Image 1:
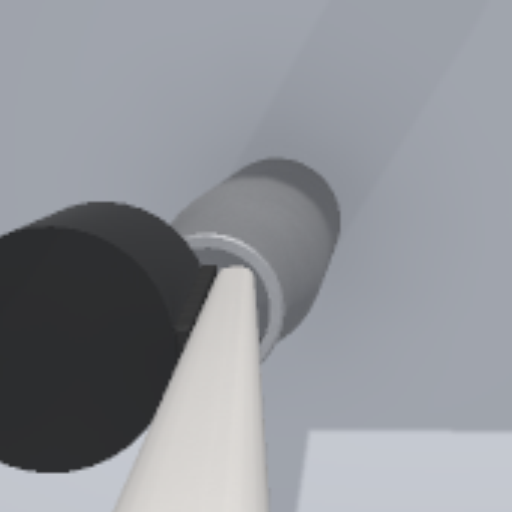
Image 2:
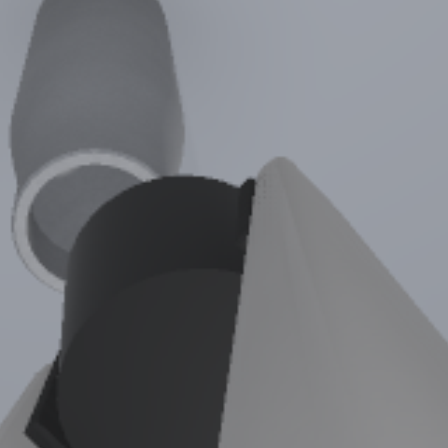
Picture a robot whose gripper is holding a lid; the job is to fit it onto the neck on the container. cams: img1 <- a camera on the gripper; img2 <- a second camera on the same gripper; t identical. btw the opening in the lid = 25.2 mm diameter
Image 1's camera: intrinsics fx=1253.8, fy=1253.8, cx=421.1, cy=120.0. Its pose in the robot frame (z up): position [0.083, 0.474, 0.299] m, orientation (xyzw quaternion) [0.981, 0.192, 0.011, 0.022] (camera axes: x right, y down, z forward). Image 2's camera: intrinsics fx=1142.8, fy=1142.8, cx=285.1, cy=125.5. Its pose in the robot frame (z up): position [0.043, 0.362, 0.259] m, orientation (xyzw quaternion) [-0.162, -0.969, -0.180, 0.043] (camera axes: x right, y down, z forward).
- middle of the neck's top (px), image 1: (207, 310)
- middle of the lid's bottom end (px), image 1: (104, 306)
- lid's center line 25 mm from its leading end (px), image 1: (51, 349)
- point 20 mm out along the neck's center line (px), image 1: (184, 338)
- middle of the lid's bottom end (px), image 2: (181, 280)
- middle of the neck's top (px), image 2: (95, 227)
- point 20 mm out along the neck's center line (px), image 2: (93, 292)
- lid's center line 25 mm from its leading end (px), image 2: (195, 388)
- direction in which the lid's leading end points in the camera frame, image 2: [-0.14, -0.33, 0.93]
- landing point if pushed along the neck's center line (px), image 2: (172, 206)
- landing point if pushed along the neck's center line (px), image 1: (140, 277)
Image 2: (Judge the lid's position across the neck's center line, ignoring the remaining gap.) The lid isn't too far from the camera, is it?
No, it isn't.
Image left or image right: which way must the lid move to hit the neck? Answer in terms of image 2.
Image left
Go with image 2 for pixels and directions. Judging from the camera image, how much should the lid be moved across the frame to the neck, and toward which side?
11.2 mm toward the left
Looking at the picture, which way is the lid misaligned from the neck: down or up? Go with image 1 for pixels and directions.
Up
